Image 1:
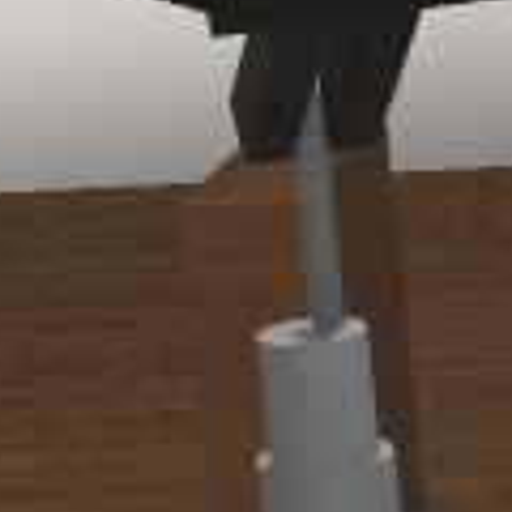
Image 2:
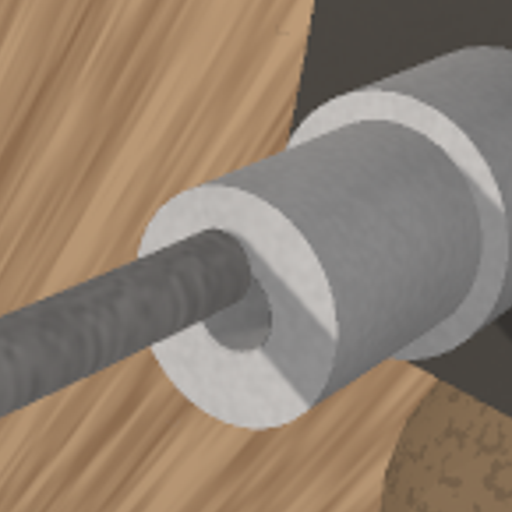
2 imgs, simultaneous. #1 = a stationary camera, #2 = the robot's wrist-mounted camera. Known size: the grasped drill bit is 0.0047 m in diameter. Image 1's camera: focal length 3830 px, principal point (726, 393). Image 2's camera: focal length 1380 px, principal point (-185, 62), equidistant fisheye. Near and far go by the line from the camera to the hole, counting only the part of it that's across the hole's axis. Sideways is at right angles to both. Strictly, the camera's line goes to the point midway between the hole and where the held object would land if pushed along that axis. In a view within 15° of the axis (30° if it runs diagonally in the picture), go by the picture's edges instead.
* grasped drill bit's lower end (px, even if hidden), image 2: (223, 264)
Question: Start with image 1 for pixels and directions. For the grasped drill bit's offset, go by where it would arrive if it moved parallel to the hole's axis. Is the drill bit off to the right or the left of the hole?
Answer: It's off to the right.
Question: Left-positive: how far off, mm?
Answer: -2 mm
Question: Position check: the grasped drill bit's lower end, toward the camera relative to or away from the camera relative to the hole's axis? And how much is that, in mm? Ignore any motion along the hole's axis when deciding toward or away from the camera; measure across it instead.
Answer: 1 mm away
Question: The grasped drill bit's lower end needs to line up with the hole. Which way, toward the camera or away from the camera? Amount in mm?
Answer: 1 mm toward
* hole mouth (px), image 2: (230, 309)
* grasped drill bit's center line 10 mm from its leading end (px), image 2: (111, 316)
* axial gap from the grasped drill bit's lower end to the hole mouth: 0 mm
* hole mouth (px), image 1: (311, 331)
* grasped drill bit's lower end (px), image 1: (328, 325)
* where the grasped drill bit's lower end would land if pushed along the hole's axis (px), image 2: (225, 264)
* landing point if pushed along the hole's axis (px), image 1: (328, 326)
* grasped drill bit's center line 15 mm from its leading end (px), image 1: (317, 220)
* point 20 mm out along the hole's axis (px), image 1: (296, 190)
